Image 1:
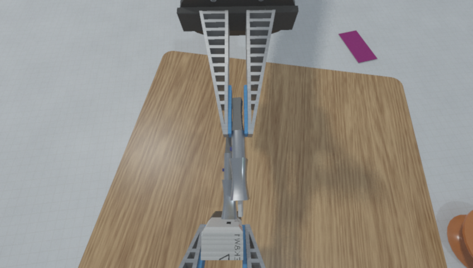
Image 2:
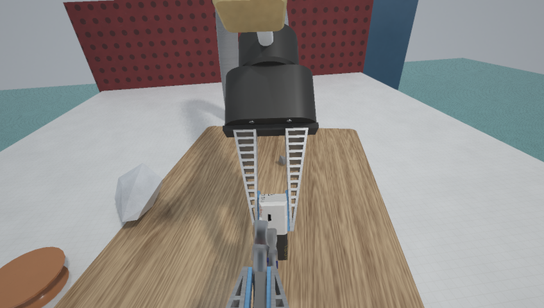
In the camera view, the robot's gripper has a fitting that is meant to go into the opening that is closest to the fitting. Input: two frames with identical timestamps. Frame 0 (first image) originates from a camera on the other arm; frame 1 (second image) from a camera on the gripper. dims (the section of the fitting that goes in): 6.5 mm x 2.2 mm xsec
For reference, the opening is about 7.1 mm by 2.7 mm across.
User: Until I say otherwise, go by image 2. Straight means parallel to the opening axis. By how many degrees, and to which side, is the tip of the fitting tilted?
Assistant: 2° to the left

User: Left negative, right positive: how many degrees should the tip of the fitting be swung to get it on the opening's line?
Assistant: 2°

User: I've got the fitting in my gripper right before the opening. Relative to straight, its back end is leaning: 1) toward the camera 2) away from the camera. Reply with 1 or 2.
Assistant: 2

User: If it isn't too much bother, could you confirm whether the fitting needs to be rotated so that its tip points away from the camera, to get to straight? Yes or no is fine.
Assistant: Yes

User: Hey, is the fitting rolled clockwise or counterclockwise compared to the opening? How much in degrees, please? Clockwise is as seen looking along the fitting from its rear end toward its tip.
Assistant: Can't tell exactly from this view: somewhere between 17° clockwise and 17° counterclockwise. I'd look again from closer, or from another side.

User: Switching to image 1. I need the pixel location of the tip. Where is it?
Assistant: [240, 216]

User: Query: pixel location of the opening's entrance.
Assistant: [228, 222]

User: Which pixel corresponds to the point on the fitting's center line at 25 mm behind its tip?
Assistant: [239, 175]

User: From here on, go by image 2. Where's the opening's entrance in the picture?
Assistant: [269, 217]

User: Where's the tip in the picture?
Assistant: [260, 220]

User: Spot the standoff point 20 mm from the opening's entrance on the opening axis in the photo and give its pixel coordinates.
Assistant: [269, 233]

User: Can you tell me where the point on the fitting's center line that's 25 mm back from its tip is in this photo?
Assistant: [260, 242]

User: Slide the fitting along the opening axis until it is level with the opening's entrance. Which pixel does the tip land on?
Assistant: [260, 217]

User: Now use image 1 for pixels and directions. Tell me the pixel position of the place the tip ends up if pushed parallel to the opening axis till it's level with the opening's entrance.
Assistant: [240, 222]

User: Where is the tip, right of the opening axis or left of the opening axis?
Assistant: Right

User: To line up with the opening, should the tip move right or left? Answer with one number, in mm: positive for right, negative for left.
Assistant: -7

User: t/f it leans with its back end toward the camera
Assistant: false

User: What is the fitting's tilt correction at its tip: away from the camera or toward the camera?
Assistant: The tip needs 3° away from the camera.
